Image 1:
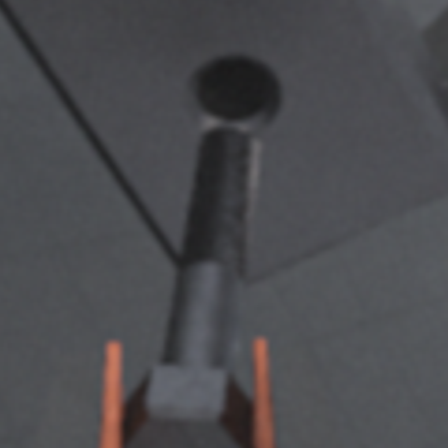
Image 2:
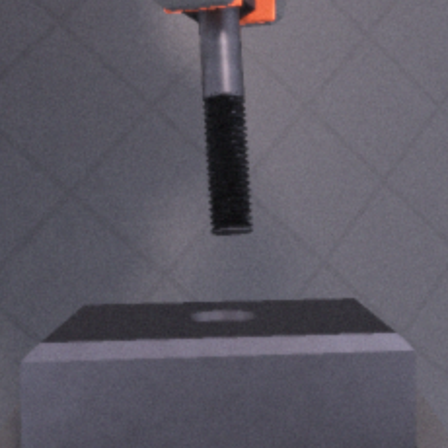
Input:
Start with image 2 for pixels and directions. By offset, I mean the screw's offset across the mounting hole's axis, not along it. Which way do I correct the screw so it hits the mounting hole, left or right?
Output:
left
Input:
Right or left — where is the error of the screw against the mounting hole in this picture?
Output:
Right
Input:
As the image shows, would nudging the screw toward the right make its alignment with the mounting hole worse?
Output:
Yes
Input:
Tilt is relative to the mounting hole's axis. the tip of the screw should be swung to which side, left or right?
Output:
left
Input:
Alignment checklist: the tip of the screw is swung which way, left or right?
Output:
right
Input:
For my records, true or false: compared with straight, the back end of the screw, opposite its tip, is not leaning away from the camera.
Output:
False
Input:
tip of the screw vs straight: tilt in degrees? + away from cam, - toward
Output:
-10°
